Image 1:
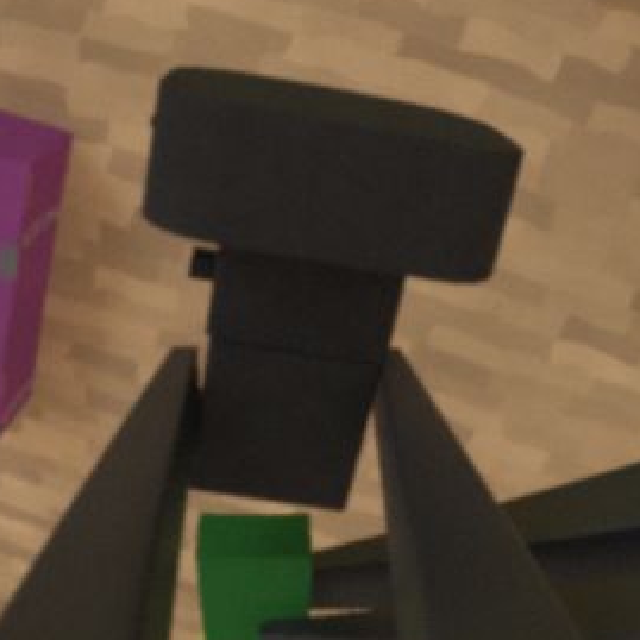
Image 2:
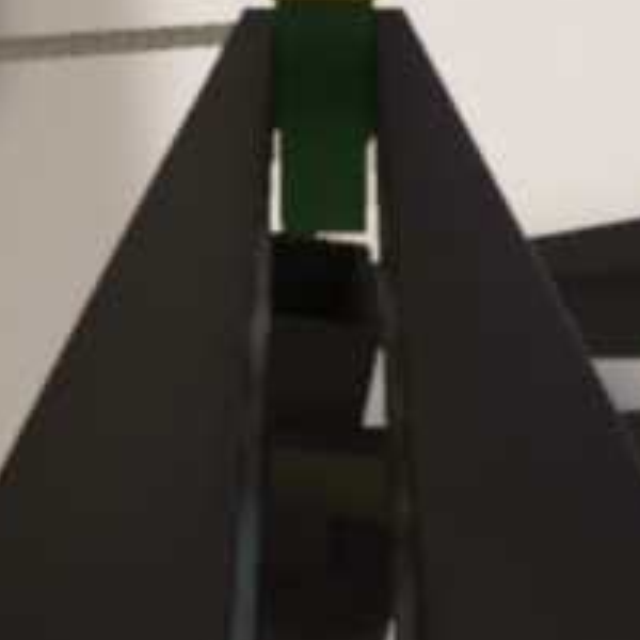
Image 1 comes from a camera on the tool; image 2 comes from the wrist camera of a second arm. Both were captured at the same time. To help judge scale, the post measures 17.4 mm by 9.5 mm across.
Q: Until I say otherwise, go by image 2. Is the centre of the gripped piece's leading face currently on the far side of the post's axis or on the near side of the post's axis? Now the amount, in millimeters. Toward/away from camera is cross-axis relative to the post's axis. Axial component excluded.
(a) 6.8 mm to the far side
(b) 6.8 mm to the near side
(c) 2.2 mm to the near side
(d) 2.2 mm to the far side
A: c
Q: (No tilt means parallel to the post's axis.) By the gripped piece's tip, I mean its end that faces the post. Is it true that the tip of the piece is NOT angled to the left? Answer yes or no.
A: yes
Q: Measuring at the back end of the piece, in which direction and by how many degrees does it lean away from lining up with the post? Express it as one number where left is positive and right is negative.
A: +8.9°
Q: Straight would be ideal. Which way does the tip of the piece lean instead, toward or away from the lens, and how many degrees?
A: Away from the lens, 10.0°
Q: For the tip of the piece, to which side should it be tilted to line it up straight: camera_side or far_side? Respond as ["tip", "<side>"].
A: ["tip", "camera_side"]
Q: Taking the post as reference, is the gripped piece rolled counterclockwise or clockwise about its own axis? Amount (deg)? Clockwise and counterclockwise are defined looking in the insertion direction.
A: clockwise, 0.8°
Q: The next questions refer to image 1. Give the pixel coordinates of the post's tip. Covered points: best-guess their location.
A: [253, 534]
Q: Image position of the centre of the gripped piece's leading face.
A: [267, 474]
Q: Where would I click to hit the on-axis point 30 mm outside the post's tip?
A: [249, 372]
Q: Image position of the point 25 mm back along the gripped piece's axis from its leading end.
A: [298, 315]
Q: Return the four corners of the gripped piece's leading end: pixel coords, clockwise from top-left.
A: [194, 438], [339, 459], [346, 513], [186, 490]
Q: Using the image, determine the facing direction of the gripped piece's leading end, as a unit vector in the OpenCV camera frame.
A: [-0.17, 0.89, 0.43]
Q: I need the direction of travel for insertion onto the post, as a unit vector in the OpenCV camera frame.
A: [0.00, 0.82, 0.57]
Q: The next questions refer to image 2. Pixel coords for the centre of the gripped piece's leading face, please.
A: [316, 278]
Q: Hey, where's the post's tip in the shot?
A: [323, 187]
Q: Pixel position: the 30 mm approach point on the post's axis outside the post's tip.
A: [323, 378]
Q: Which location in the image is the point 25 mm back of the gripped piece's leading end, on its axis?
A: [286, 445]
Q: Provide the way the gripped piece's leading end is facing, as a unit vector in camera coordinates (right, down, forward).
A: [0.15, -0.94, -0.30]
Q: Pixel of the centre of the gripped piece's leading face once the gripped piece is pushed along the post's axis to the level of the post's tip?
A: [316, 198]
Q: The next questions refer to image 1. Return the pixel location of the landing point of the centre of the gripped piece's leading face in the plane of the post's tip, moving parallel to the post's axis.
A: [268, 531]
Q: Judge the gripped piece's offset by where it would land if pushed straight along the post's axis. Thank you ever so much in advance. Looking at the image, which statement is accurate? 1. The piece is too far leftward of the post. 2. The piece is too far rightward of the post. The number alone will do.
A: 2
